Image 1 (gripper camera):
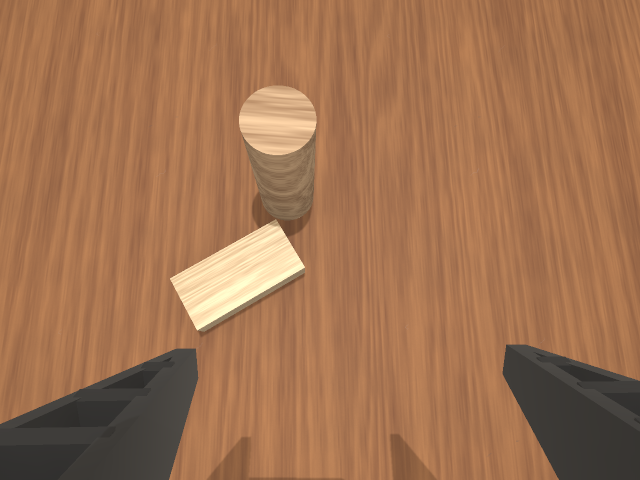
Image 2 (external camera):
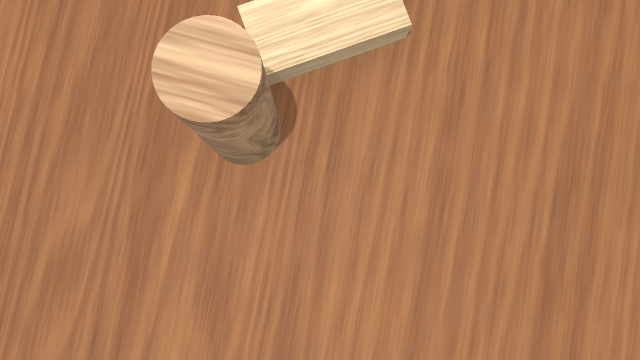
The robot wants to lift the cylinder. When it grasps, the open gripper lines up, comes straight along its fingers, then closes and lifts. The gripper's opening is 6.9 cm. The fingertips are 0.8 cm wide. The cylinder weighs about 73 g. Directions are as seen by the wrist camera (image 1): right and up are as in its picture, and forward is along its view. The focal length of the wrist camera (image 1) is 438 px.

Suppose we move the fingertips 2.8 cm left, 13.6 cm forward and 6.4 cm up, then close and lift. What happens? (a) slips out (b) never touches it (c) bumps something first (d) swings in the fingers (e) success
a
